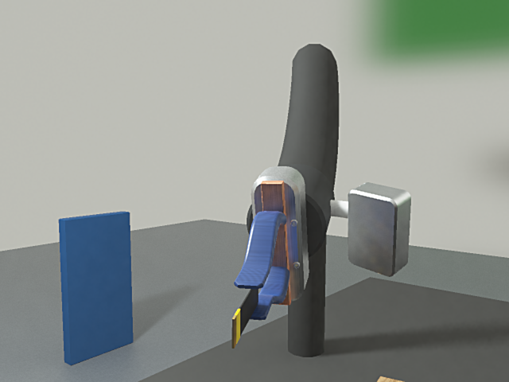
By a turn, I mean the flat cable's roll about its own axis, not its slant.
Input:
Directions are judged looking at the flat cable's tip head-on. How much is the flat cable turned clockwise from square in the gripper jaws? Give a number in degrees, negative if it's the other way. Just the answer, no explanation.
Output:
6

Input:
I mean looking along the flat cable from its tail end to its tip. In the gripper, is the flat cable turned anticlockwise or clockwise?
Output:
anticlockwise
